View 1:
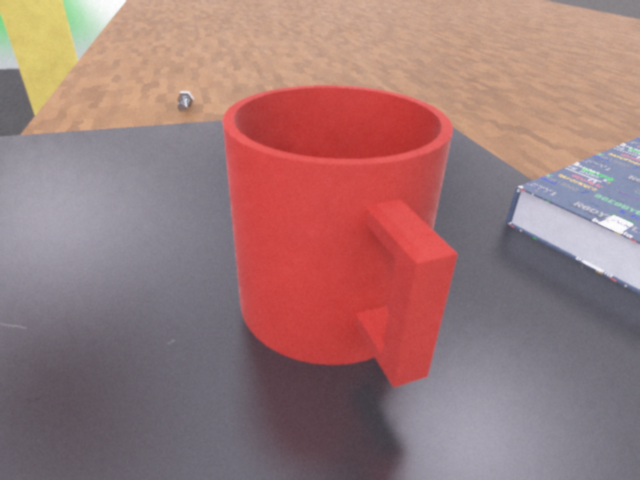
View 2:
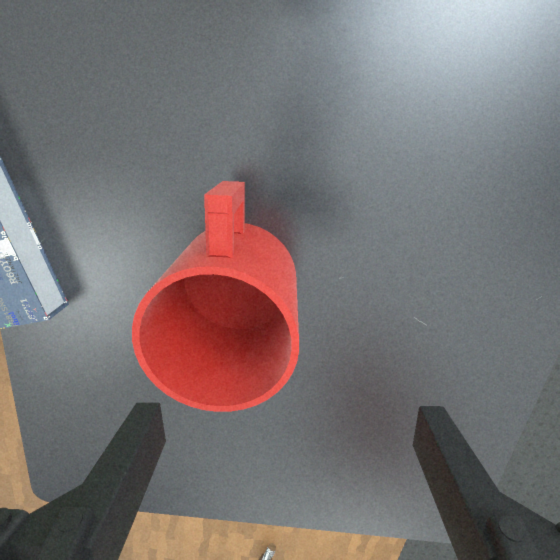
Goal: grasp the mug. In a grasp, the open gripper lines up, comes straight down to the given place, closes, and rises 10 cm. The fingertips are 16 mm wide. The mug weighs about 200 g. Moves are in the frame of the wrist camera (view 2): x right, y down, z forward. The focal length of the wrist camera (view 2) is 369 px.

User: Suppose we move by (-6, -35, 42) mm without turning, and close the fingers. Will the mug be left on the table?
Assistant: Yes.

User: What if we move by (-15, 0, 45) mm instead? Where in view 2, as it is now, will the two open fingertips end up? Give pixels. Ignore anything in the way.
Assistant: (161, 382) and (341, 384)

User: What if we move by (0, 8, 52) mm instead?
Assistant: (199, 396) and (372, 398)

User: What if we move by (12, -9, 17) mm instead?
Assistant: (212, 377) and (432, 380)

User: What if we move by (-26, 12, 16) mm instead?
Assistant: (104, 438) and (324, 442)
